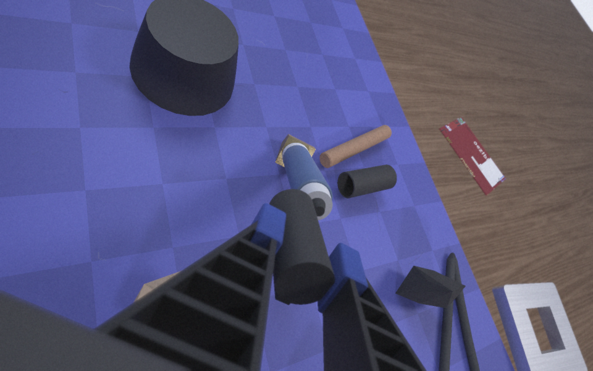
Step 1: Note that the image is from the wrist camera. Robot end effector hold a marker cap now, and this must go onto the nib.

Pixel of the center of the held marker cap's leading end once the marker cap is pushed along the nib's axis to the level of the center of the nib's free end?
[290, 205]
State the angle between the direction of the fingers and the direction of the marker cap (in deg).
14
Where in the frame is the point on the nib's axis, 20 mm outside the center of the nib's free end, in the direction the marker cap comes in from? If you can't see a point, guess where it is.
[329, 235]
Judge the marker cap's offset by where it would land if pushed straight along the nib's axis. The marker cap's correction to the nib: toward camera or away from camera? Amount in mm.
Away from camera, 6.3 mm.
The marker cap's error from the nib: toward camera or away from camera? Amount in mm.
Toward camera, 6.3 mm.
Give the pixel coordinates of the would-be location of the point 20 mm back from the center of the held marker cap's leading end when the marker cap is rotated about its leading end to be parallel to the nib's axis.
[296, 231]
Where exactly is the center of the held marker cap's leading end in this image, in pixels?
[290, 207]
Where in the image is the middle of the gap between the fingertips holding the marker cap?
[301, 245]
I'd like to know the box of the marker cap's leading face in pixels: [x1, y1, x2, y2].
[268, 188, 313, 225]
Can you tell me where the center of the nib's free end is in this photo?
[319, 211]
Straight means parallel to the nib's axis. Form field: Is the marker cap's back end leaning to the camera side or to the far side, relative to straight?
The back end leans 11° to the far side.
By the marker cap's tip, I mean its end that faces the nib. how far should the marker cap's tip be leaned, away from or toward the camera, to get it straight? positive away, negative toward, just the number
+11°
